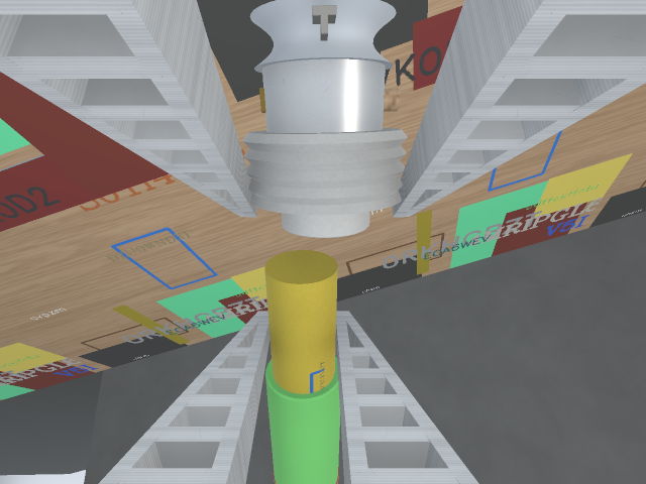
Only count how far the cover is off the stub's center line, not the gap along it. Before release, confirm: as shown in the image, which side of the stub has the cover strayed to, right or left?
Right

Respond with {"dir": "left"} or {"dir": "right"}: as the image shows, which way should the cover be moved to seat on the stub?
{"dir": "left"}

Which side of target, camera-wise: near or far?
Far.

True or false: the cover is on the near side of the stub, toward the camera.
False

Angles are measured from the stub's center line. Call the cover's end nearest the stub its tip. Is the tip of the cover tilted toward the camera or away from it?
toward

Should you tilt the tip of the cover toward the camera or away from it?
away
